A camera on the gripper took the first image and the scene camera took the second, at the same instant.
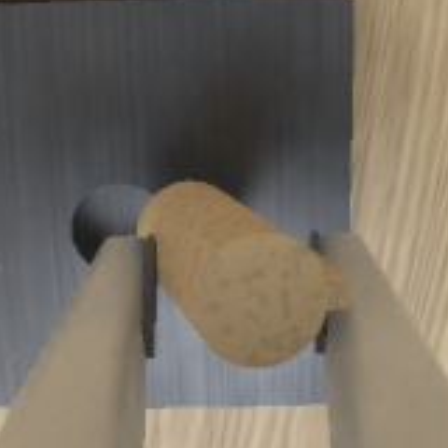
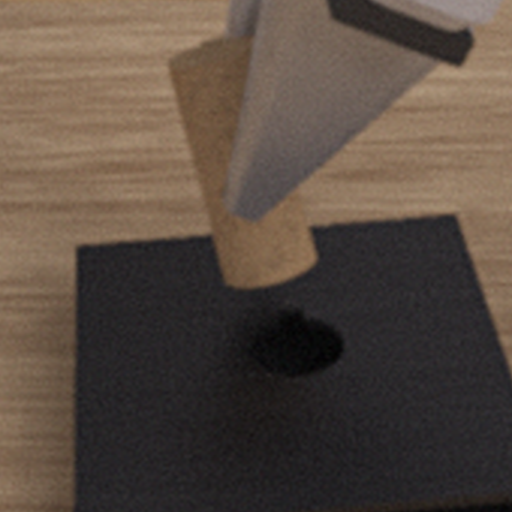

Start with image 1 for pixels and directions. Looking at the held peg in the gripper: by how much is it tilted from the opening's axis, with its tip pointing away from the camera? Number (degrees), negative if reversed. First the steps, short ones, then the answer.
Tip at (189, 233)
30 mm back along its center line: (233, 274)
If it were straight, that would be at (182, 312)
The difference has a component of 41.9 px toward the camera
At about 6.09 px/mm, that's 41.9 / 6.09 = 6.9 mm
Its rear end leans asin(6.9 / 30) = 13° that way, so its tip points away from the camera
=> 13
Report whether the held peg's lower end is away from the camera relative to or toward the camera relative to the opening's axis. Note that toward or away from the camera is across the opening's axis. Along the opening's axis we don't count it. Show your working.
Image 1: tip at (189, 233), opening at (120, 231)
Image 2: tip at (270, 267), opening at (296, 346)
Let g be the gap along the axis, d the offset away from image 1's camera, and s the offset to the right in image 1
s ≈ 12.3 mm
In image 1 it looks -2.6 mm out along the axis: 0.4 g + 0.91 d - 0.08 s = -2.6
In image 2 it looks 15.6 mm out along the axis: 0.81 g - 0.08 d + 0.59 s = 15.6
Solving: g = 9.7 mm, d = -6.0 mm
=> toward
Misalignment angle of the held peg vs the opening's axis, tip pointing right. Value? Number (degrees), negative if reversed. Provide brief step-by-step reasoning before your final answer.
Tip at (189, 233)
30 mm back along its center line: (233, 274)
If it were straight, that would be at (182, 312)
The difference has a component of 42.6 px right
At about 6.79 px/mm, that's 42.6 / 6.79 = 6.3 mm
Its rear end leans asin(6.3 / 30) = 12° that way, so its tip points left
=> -12
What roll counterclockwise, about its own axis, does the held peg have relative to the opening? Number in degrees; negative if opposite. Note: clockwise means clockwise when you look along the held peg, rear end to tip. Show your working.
Across its tip, its midline runs from (128, 239) to (248, 227)
Matched to the opening, that would run from (128, 239) to (248, 227)
So it's rolled about 0°
=> 0
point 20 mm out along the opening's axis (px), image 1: (109, 277)
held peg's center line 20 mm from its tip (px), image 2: (245, 173)
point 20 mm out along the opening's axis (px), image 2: (292, 259)
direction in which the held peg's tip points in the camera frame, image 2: [0.25, 0.94, 0.22]
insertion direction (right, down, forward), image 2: [0.05, 0.89, 0.46]
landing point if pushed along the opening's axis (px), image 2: (272, 308)
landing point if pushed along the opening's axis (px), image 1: (191, 213)
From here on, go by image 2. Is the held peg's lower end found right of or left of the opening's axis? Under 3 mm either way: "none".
left
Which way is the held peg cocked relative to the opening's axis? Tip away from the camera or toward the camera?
toward
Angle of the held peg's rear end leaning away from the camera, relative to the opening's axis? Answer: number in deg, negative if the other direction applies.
14
